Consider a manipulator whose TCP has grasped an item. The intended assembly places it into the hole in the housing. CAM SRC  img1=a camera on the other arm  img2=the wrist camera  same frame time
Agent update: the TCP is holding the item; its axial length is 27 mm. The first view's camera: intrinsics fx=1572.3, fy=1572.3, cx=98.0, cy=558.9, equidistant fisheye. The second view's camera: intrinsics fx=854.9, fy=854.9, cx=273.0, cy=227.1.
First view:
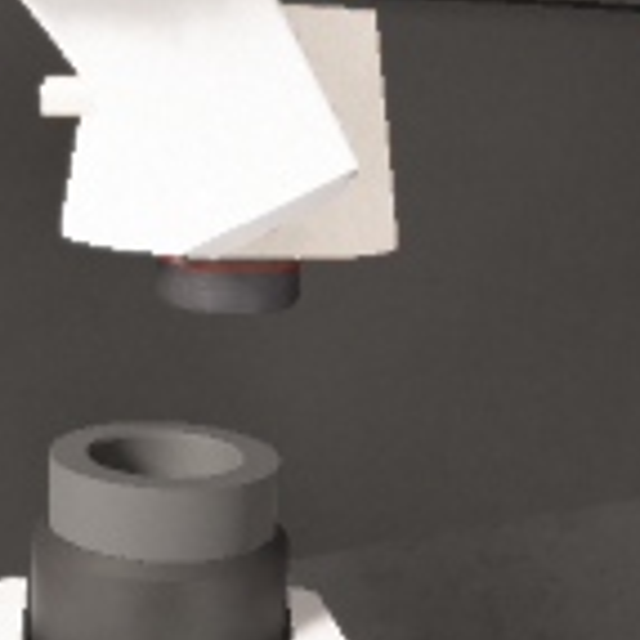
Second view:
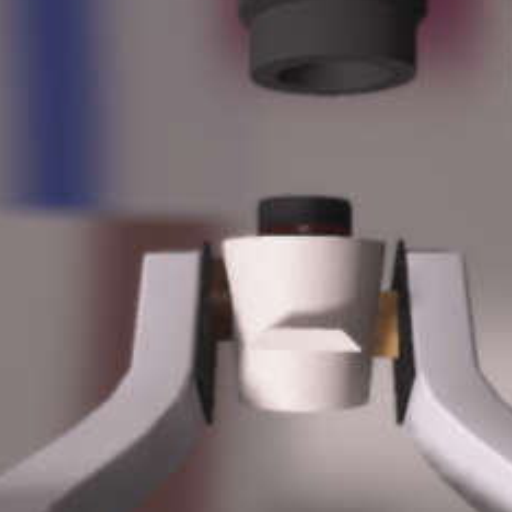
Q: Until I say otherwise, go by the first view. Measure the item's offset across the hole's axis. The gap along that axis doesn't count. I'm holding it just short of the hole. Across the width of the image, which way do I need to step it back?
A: To the left.
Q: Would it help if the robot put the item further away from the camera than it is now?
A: Yes
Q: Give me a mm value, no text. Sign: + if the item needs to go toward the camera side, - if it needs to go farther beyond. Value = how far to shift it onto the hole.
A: -4
